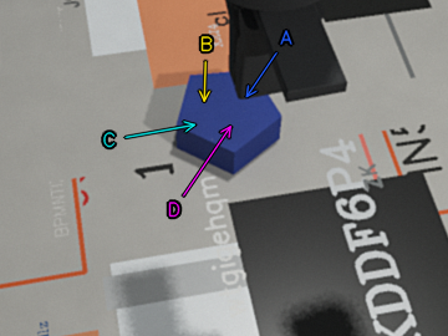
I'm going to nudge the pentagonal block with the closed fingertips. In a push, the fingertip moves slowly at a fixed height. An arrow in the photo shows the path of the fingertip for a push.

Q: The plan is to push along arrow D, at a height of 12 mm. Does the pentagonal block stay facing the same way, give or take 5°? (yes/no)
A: no
